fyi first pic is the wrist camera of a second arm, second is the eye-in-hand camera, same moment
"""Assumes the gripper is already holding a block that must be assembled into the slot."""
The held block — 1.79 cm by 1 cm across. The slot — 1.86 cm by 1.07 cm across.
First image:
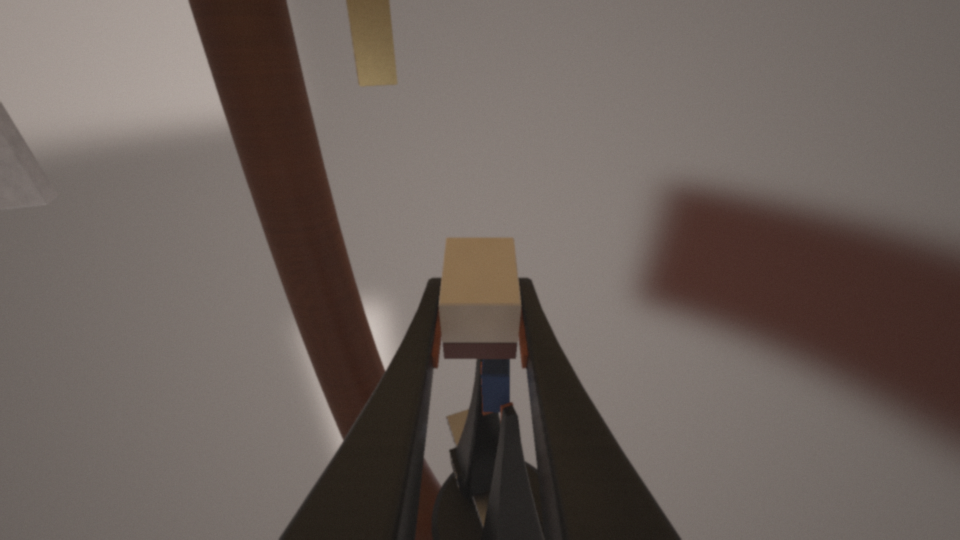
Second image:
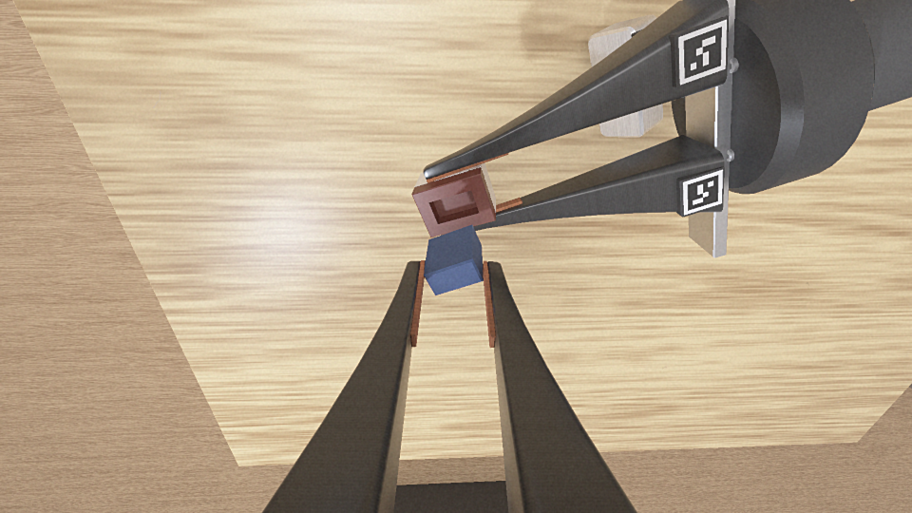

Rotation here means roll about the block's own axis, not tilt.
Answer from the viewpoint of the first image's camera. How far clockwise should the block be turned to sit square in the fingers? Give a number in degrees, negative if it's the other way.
-24
